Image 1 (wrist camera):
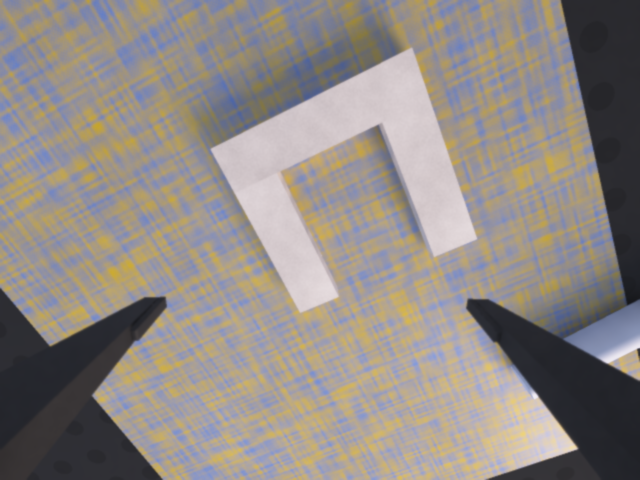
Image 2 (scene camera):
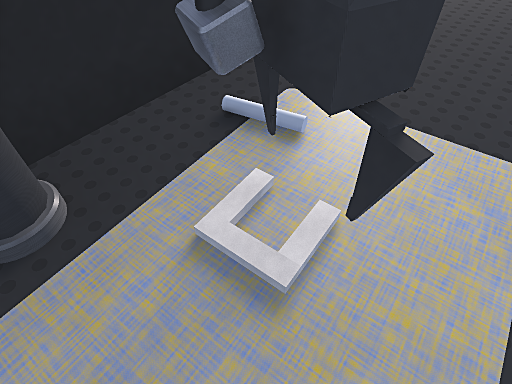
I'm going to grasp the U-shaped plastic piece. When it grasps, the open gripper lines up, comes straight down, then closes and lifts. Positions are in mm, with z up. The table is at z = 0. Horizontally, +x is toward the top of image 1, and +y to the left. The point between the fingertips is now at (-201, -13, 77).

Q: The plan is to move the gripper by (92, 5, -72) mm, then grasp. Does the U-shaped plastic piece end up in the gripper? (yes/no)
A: no
